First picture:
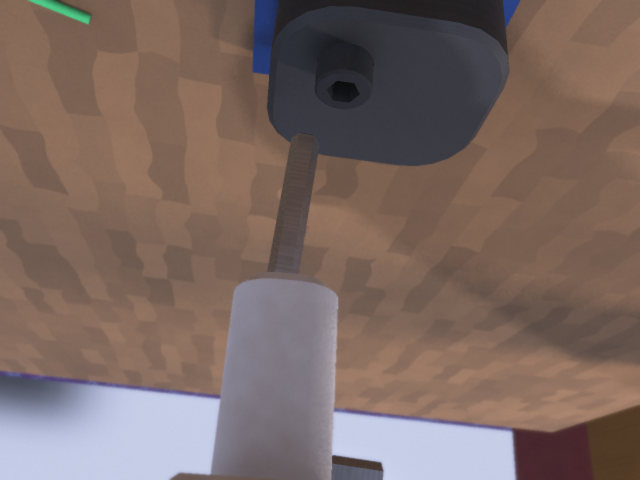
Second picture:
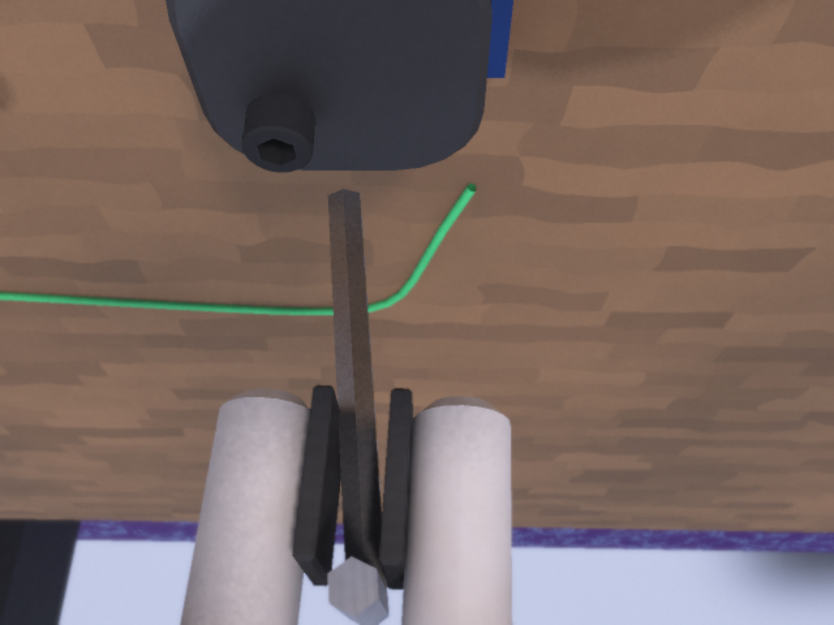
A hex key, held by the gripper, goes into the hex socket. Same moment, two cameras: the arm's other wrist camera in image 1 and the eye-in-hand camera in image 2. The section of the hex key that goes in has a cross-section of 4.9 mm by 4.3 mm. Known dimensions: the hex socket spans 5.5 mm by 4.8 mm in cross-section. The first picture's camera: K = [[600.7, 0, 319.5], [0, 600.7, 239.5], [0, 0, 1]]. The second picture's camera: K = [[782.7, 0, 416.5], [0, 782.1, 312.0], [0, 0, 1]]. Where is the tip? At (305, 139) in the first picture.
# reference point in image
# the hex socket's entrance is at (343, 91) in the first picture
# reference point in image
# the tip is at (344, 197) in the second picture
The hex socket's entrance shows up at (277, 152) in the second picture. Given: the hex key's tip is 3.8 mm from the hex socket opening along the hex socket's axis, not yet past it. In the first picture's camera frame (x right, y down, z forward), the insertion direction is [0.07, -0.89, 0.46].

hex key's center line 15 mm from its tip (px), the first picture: (292, 218)
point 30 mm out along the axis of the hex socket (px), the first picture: (331, 258)
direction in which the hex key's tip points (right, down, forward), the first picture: [0.14, -0.92, 0.37]
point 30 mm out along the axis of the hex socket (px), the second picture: (252, 356)
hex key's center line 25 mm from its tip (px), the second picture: (354, 368)
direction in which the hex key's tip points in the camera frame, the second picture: [-0.09, -0.90, 0.42]
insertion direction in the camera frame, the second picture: [0.01, -0.88, 0.47]
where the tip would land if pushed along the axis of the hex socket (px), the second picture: (346, 175)
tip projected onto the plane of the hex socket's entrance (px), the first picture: (307, 121)
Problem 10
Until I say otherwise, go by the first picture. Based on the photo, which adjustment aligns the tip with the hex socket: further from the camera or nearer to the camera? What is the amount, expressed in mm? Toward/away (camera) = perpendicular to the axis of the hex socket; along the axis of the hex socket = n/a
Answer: 8 mm nearer
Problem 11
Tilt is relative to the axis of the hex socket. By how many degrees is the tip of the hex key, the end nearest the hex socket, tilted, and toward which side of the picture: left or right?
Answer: 3.4° to the right
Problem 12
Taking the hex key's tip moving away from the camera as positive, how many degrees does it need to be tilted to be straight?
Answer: 5.3°
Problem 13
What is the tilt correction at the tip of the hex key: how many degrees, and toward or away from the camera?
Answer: 5.3° away from the camera
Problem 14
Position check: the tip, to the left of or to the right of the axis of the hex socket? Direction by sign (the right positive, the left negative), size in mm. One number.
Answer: -5
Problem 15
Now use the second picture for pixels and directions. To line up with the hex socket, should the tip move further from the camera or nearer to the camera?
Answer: nearer
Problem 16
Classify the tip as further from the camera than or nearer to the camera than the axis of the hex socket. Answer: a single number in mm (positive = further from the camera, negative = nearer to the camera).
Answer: 3
